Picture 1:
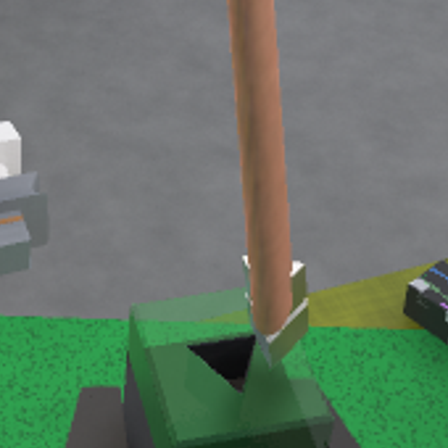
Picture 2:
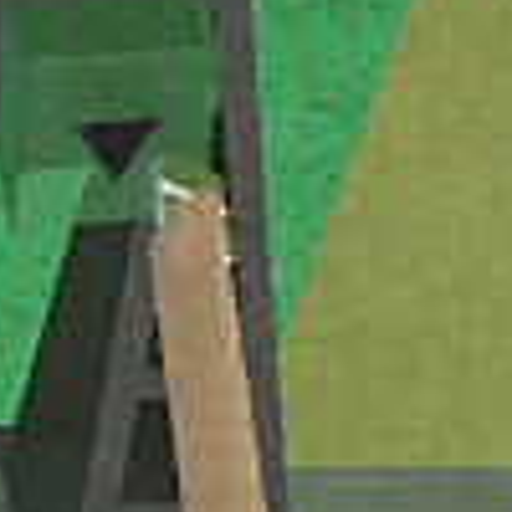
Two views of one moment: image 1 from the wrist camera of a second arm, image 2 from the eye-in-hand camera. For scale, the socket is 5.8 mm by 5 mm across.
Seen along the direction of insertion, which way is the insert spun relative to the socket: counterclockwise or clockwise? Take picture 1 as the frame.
It's spun clockwise.
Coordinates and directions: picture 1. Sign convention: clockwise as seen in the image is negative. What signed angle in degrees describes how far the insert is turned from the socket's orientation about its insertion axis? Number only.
-27
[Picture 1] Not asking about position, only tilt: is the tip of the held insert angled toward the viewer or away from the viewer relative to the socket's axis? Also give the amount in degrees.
Away, 4°
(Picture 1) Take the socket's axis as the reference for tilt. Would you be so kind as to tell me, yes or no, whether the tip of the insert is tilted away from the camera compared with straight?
Yes
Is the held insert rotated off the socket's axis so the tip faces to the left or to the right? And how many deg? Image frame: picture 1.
Right, 9°
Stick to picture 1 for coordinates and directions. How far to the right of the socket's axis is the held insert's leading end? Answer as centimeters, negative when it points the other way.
0.36
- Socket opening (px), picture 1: (228, 357)
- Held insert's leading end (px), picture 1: (276, 342)
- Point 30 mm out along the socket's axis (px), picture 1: (268, 77)
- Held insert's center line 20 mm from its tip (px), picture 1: (263, 167)
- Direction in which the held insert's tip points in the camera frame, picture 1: [0.13, 0.81, 0.57]
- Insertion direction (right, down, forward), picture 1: [-0.04, 0.83, 0.55]
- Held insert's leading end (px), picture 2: (177, 174)
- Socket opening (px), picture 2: (117, 142)
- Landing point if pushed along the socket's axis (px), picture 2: (167, 150)
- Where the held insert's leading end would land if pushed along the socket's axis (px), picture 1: (272, 362)
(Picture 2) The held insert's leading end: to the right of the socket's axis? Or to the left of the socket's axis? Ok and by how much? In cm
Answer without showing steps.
Right, 0.28 cm
